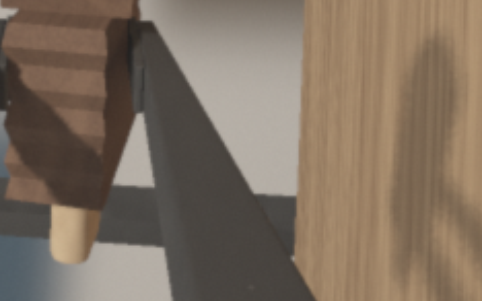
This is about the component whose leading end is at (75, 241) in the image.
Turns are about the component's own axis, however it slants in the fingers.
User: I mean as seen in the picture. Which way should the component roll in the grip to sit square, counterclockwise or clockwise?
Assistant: Counterclockwise
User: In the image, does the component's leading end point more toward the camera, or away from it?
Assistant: Away
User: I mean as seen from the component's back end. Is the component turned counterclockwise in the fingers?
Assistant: No
